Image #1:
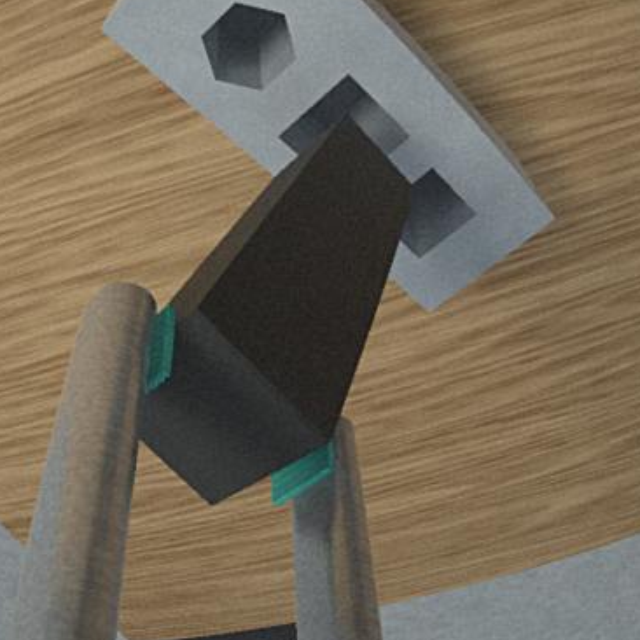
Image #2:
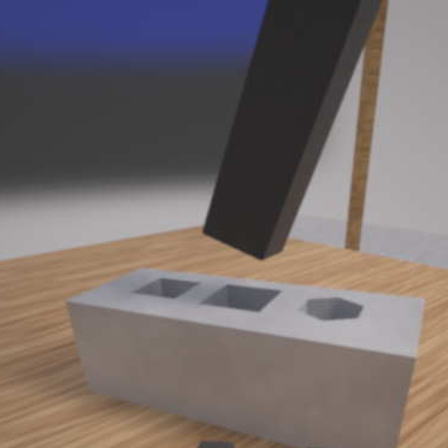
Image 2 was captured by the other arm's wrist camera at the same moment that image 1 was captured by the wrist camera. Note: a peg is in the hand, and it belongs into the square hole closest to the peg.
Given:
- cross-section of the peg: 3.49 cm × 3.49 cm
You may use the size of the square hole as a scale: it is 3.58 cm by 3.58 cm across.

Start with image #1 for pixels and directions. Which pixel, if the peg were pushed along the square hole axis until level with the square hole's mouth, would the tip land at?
(336, 144)

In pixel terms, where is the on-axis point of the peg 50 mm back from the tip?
(309, 241)

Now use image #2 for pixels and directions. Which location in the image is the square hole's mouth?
(241, 296)

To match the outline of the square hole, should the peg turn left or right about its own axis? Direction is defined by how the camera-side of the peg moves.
Left

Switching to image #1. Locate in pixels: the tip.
(345, 181)

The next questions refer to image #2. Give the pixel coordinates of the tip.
(243, 244)

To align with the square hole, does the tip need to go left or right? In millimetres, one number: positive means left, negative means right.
+1.9

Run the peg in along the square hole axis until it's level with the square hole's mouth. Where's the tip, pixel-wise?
(245, 294)

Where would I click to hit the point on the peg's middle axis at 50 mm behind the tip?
(278, 142)

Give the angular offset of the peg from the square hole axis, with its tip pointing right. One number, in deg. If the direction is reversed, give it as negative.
-20.9

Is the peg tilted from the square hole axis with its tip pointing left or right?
Left

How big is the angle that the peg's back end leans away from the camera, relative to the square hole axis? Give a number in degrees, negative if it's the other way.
-1.4

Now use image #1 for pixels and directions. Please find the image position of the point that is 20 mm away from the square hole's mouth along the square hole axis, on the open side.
(352, 161)

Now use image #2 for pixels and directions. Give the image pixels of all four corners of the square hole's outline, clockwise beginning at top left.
(198, 303), (227, 284), (282, 290), (259, 312)

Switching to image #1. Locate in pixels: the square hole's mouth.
(345, 136)

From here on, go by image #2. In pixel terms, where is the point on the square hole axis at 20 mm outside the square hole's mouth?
(240, 261)

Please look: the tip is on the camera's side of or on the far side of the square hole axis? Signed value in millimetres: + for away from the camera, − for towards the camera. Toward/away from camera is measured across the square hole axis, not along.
+4.2

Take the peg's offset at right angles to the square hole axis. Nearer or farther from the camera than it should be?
farther

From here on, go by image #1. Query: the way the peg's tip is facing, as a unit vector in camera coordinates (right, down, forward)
[0.33, -0.42, 0.85]

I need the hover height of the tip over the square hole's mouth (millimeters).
28.1 mm

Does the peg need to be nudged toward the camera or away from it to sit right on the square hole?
Toward it

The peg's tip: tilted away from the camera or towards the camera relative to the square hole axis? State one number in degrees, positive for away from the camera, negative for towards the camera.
+13.9

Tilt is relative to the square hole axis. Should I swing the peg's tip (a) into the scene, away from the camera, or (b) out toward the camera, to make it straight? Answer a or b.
b
